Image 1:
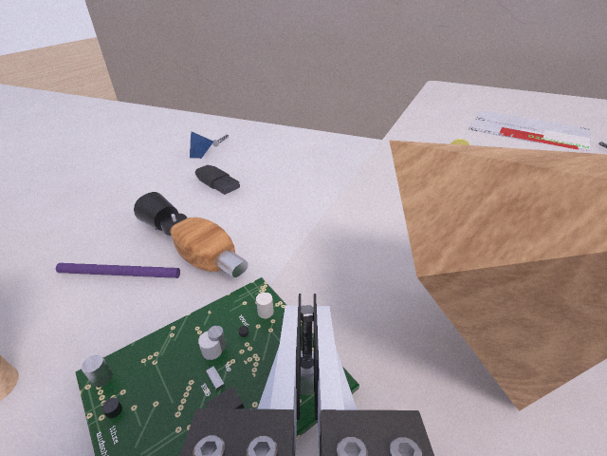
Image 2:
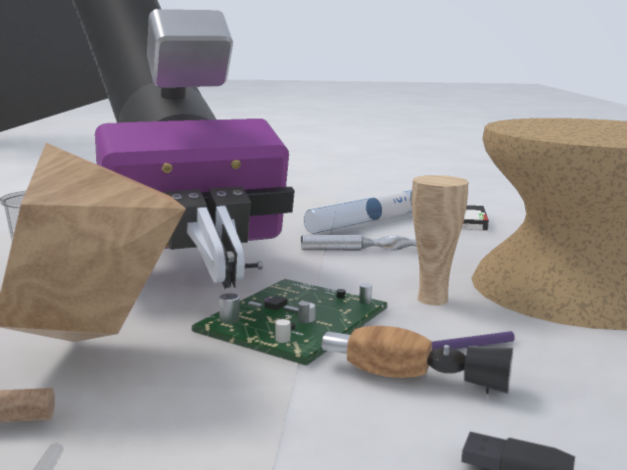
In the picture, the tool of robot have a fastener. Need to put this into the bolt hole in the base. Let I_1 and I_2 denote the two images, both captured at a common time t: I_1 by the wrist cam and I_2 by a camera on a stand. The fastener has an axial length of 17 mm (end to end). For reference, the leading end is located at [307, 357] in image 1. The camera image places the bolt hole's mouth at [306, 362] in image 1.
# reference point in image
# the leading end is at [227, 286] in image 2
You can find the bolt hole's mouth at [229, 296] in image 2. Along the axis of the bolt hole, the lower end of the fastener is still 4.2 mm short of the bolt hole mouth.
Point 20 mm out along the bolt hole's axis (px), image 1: [306, 320]
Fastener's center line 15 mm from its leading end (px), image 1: [307, 315]
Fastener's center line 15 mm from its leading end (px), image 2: [229, 258]
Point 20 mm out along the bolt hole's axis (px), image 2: [228, 253]
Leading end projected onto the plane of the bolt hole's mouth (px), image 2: [228, 295]
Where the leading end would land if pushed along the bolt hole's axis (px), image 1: [307, 365]

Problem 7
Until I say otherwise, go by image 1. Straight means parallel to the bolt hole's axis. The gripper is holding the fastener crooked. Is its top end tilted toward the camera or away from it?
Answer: away

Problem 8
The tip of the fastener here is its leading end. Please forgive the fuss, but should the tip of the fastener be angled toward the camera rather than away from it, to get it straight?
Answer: No

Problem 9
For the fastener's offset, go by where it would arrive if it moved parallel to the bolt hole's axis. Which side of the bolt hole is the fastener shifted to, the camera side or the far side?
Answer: The camera side, 1.2 mm.

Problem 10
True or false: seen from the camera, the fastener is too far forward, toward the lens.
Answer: True

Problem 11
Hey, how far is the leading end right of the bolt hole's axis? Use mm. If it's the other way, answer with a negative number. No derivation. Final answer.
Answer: 0.2
